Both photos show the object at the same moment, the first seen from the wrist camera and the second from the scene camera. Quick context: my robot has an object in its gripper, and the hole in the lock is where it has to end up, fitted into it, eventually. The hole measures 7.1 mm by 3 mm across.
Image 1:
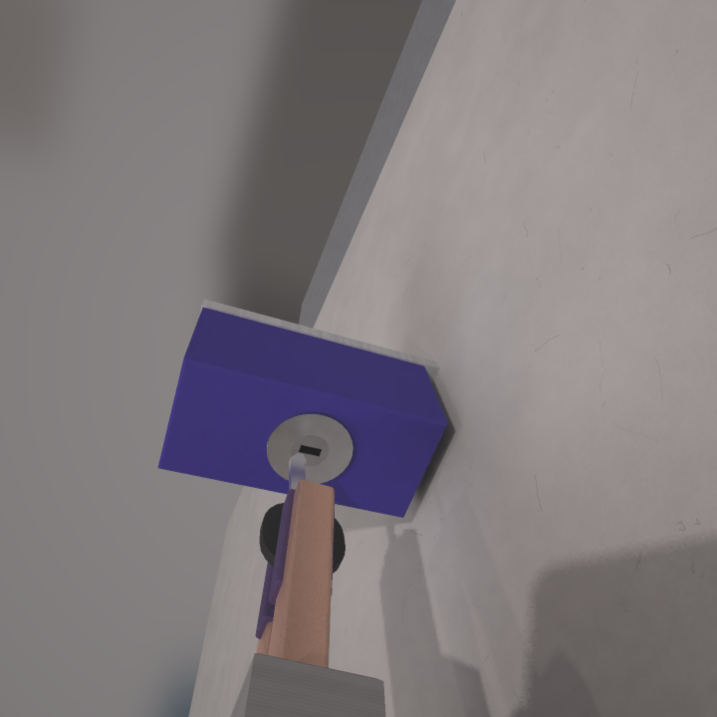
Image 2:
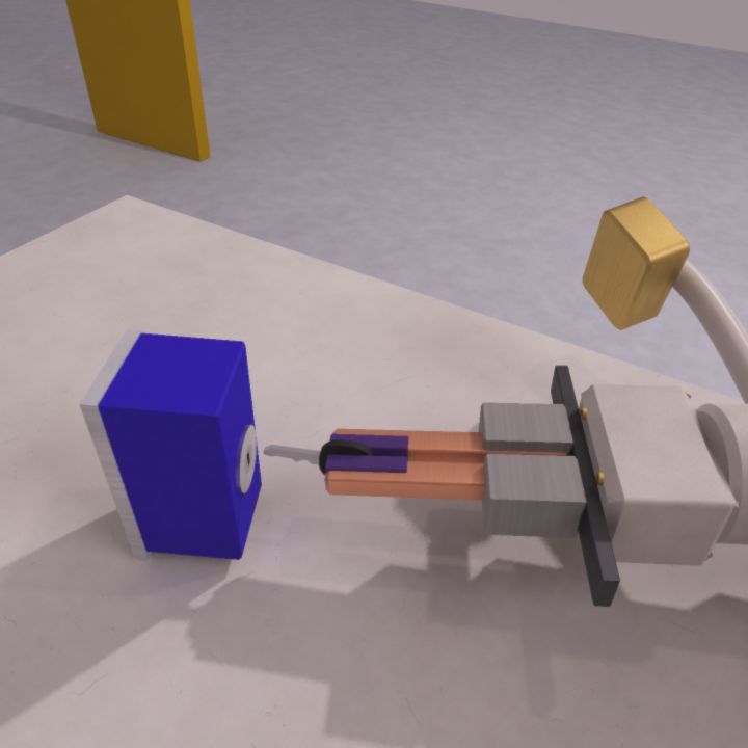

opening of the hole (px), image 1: x=310, y=450
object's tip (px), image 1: x=299, y=456
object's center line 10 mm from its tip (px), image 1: x=300, y=477
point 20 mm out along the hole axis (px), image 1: x=311, y=490
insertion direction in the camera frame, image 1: [-0.09, -0.45, 0.89]
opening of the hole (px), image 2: x=248, y=458
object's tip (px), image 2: x=264, y=450
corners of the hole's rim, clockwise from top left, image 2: x=248, y=450, x=250, y=461, x=248, y=467, x=246, y=455
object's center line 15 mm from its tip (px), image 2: x=300, y=455
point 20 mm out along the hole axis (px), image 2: x=296, y=463
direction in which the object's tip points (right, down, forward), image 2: [-0.99, -0.13, 0.04]
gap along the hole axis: 0.007 m
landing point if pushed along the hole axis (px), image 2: x=248, y=449
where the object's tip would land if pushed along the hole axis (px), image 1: x=299, y=444
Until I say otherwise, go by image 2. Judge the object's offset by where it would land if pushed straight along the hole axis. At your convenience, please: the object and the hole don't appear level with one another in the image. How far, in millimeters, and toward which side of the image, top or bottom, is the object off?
Toward the top, 4 mm
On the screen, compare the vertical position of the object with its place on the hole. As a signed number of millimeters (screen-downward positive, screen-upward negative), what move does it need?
+4 mm
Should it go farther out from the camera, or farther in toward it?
Farther out from the camera, 2 mm.
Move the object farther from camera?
Yes
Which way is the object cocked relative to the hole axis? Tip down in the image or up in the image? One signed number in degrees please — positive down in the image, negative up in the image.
-2.8
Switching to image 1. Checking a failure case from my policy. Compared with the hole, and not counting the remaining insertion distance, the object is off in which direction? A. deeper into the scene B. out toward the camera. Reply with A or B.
B
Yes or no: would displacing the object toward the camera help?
No
